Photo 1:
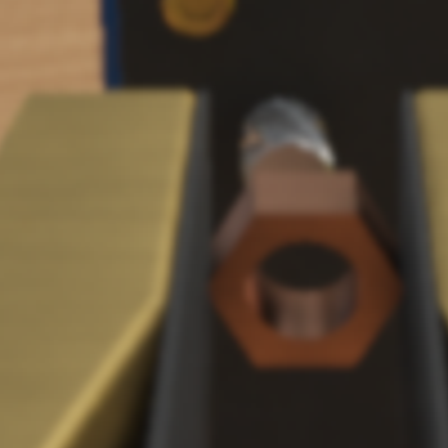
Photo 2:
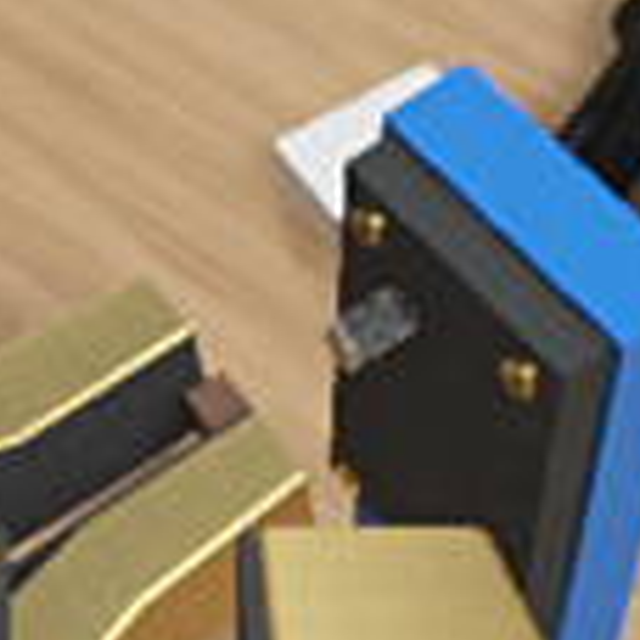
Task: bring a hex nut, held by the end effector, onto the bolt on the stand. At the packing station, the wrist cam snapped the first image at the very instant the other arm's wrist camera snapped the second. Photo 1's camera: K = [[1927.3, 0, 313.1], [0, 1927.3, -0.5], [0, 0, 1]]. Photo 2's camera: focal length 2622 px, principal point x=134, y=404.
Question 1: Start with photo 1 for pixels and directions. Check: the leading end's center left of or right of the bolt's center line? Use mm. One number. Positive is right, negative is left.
0.2
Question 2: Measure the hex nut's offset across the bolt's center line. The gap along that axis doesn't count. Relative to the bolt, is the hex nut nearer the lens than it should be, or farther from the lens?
Nearer
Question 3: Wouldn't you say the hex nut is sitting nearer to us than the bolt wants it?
Yes
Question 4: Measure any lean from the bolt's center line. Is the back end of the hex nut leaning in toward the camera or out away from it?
away
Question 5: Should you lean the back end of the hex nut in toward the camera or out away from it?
toward
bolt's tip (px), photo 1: x=290, y=183
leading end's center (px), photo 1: x=305, y=245
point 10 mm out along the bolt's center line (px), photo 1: x=300, y=239
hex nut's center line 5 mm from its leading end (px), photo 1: x=305, y=289
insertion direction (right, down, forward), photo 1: [-0.07, -0.25, 0.97]
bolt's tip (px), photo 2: x=338, y=348
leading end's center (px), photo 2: x=241, y=408
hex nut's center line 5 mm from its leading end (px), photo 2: x=204, y=432
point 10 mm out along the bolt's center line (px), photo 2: x=268, y=395
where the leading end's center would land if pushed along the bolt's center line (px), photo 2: x=339, y=343
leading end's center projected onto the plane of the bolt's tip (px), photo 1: x=290, y=166
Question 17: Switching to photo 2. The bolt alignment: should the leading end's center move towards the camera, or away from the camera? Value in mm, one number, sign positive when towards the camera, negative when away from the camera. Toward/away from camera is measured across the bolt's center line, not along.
-1.0
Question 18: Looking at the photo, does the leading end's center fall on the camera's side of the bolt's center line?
yes
